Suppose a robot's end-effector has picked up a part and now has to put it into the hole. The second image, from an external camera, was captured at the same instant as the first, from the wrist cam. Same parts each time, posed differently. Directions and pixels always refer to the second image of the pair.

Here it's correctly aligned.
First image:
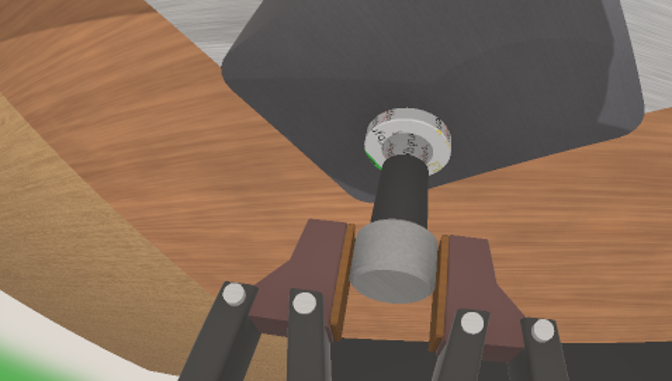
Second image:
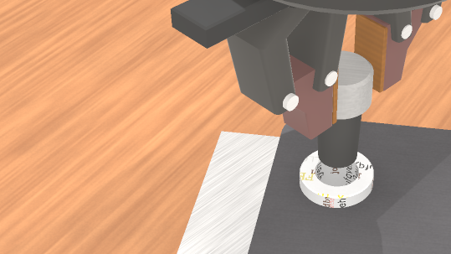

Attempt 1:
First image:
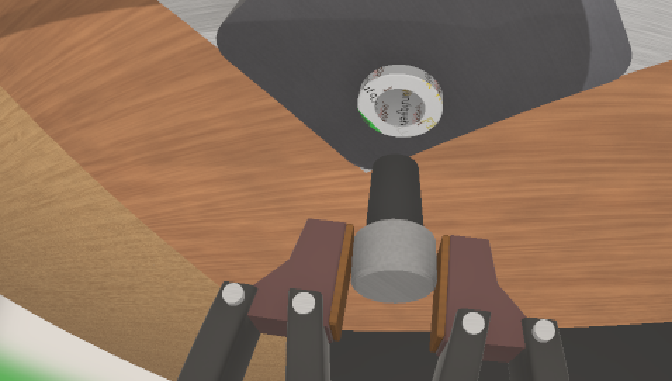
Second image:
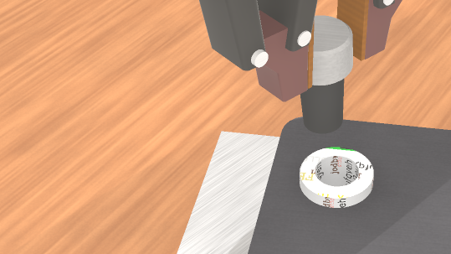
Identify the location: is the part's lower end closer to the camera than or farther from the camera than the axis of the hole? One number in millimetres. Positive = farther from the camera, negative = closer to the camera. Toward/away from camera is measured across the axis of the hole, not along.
4.3
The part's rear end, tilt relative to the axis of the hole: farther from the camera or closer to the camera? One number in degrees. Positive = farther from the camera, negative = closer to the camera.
-3
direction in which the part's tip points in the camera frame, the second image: [-0.03, 0.78, 0.62]

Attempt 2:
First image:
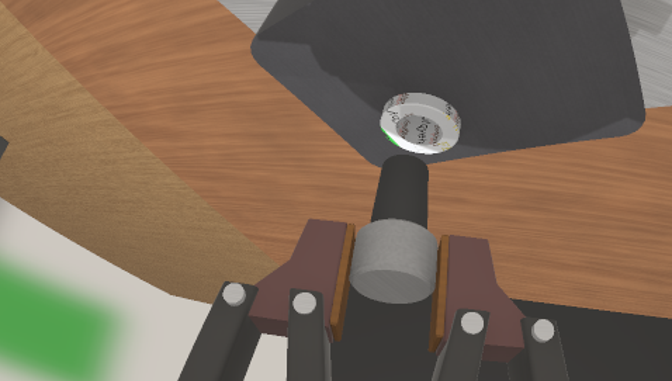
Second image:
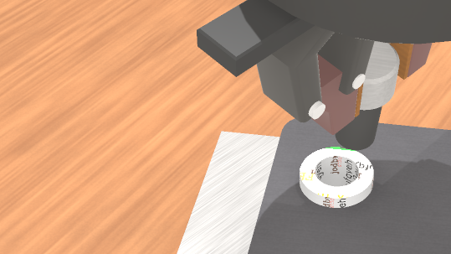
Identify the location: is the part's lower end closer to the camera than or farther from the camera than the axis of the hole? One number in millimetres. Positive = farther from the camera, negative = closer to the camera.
-3.3
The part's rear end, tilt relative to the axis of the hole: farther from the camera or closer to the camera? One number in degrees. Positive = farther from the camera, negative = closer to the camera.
-10
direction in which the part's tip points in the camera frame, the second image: [-0.13, 0.70, 0.70]

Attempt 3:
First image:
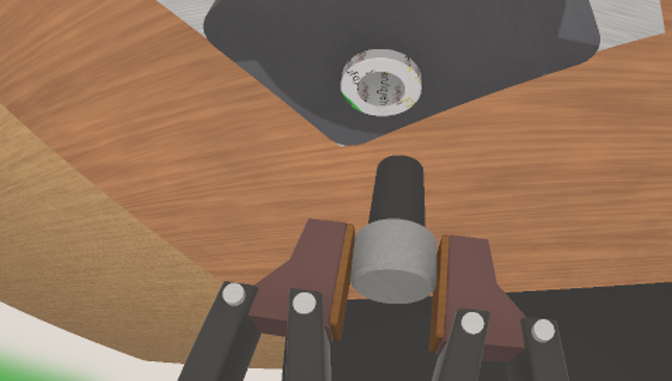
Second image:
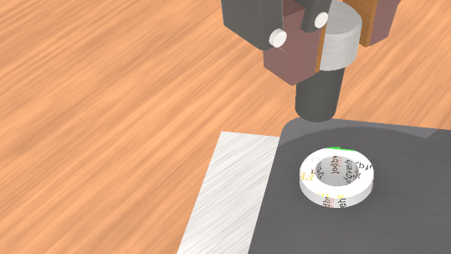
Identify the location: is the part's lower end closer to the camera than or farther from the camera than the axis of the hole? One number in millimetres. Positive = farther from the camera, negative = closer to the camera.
-1.8
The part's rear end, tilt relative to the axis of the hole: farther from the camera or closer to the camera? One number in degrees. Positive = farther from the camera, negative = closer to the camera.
-2
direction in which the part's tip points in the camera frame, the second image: [-0.17, 0.79, 0.59]
